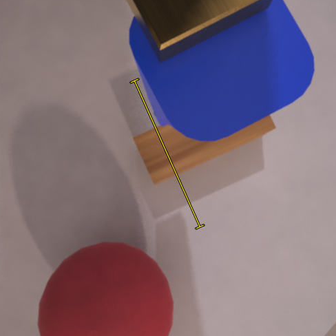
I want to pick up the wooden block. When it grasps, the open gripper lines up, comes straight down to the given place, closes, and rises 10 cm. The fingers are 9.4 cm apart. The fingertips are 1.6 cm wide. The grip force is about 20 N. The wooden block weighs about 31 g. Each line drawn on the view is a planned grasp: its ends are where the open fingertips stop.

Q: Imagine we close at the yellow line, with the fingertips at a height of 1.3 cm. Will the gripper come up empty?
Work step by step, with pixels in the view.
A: Open fingertips: (134, 80) and (199, 226)
Way in: clear.
The fingers overlap it by 1.2 cm from their tips.
Width at the pads: 2.7 cm
Once gripped, the pads press on it head-on.
Weight: about 31 g
Center of mass: (201, 136), 2.3 cm horizontally from the middle of where it's gripped
The pads can hold that.
Answer: No
